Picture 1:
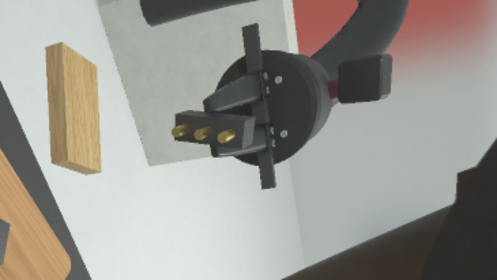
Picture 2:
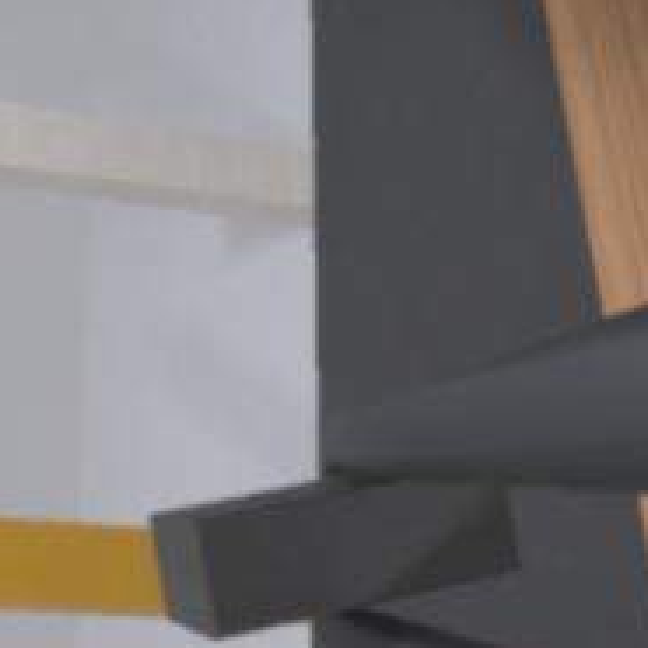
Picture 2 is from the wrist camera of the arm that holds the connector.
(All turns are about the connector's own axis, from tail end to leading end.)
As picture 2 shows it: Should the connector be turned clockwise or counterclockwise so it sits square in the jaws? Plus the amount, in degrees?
15° clockwise

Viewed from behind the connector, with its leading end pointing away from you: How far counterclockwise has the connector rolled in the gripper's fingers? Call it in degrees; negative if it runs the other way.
15
